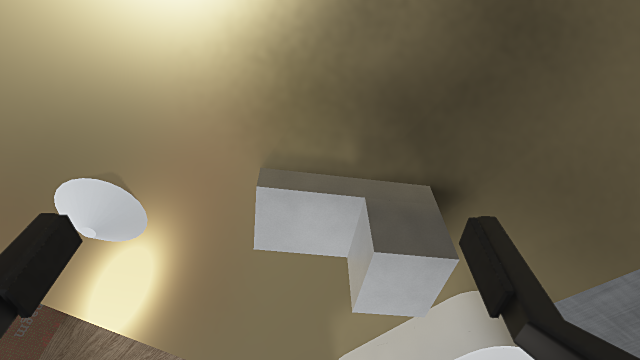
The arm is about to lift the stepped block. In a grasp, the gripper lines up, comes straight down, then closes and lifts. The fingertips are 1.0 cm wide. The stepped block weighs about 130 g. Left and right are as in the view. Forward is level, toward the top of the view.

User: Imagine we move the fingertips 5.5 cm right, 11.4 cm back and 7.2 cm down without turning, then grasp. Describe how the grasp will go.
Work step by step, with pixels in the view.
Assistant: Open fingertips: (310, 271) and (465, 272)
Their height above the table: 2.2 cm
Way in: clear.
The fingers overlap it by 3.1 cm from their tips.
They meet a corner or a slope.
That's too steep for friction to hold.
Answer: It slips out as the fingers close.

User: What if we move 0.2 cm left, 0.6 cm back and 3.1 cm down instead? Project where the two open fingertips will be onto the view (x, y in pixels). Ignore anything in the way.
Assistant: (129, 171) and (420, 174)

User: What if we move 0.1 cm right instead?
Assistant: (80, 227) and (466, 229)
